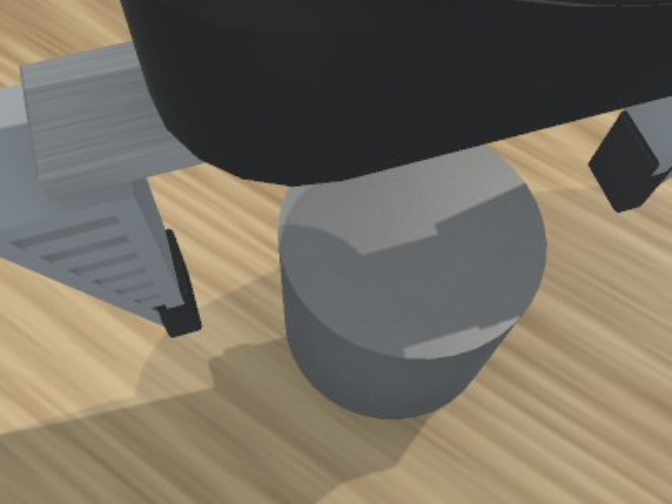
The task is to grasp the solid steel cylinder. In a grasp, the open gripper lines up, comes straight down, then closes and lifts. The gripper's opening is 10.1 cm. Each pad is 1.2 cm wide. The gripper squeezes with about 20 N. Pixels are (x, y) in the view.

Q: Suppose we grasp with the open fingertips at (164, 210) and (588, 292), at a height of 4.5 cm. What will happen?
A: It's held firmly, and lifts cleanly.
